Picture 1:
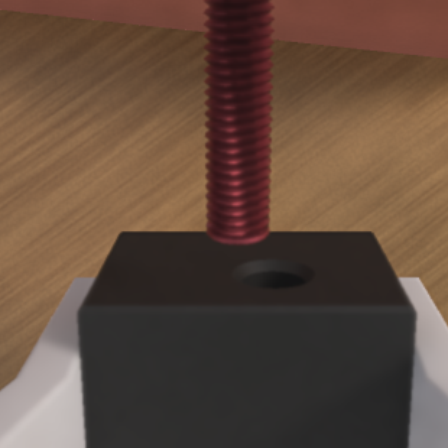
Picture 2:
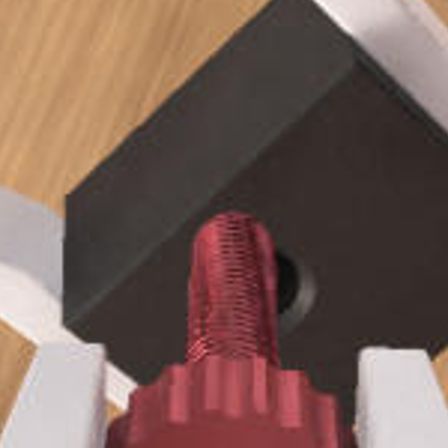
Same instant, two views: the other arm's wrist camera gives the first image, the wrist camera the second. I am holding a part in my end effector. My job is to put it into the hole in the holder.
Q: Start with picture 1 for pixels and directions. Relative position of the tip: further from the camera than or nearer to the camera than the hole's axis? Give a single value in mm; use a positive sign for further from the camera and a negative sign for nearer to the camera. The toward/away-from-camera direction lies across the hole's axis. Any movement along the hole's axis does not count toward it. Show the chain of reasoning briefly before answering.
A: Picture 1: tip at [238, 232], hole at [273, 273]
Picture 2: tip at [233, 248], hole at [259, 291]
Let g be the gap along the axis, d the offset away from picture 1's camera, and s the offset to the right in picture 1
s ≈ -4.7 mm
In picture 1 it looks 5.0 mm out along the axis: 0.94 g + 0.35 d + 0.01 s = 5.0
In picture 2 it looks -1.7 mm across the axis (right is positive): 0.56 d - 0.83 s = -1.7
Solving: g = 9.1 mm, d = -10.0 mm
So: -10.0
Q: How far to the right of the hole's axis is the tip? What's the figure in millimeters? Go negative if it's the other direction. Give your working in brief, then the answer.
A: Tip at [238, 232], hole at [273, 273]
Gap along the axis ≈ 9.1 mm
Pushed straight in, it lands at [238, 300]
Its miss has a component of 35.3 px to the left
Scale that way ≈ 7.53 px/mm
Offset = 35.3 / 7.53 = 4.7 mm
So: -4.7
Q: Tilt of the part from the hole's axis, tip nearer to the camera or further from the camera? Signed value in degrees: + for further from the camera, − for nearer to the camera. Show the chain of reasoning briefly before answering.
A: If it were straight, the part would be seen about 73° from end-on
It's seen about 66° from end-on
Its back end leans 73 - 66 = 7° nearer to the camera, so its tip points further from the camera
So: 7
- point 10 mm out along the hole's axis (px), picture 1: [274, 204]
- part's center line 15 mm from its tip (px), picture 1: [238, 114]
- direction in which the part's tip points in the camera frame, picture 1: [-0.01, 0.93, 0.37]
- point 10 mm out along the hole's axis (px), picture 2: [269, 343]
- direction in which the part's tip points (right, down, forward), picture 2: [0.02, -0.39, 0.92]
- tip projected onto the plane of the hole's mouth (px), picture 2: [226, 204]
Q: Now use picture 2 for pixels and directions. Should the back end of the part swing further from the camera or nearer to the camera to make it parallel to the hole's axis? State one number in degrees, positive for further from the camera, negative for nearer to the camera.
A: 5
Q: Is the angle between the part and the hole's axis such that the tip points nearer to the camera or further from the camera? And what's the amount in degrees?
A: further, 5°
